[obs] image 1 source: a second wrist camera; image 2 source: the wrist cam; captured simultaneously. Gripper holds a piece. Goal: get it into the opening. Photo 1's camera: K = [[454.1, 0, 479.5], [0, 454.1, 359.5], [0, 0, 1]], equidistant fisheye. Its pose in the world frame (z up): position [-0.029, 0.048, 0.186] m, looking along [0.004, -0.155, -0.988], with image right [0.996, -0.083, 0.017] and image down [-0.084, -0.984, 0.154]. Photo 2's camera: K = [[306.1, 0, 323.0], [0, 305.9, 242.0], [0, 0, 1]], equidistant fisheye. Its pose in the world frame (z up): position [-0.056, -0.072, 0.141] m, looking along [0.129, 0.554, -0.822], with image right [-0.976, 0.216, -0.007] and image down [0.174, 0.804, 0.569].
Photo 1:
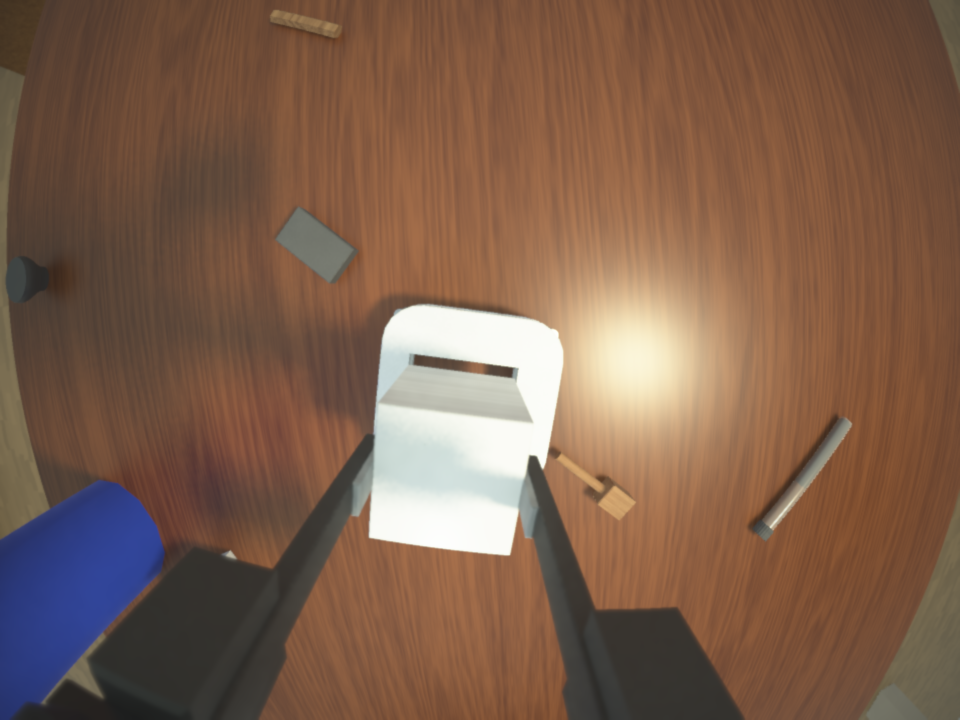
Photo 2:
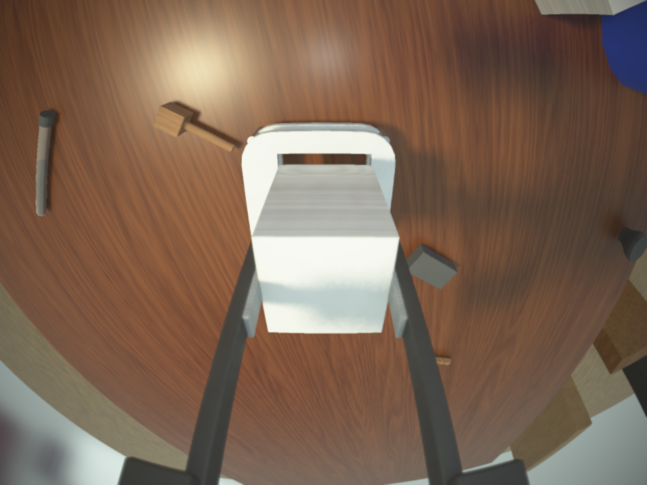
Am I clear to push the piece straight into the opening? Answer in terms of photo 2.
Yes. It's lined up and straight, so guide it straight in.
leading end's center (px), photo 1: [454, 422]
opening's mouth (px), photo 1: [457, 413]
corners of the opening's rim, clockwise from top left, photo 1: [409, 353], [519, 367], [502, 469], [399, 456]
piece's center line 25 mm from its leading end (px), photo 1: [452, 443]
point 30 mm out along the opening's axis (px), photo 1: [454, 435]
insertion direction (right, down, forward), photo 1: [-0.02, -0.15, 0.99]
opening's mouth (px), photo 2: [324, 195]
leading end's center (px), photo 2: [325, 205]
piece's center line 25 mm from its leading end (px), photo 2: [325, 233]
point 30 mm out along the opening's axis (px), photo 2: [323, 225]
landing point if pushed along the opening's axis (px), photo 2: [325, 194]
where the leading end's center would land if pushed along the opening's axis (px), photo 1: [455, 414]
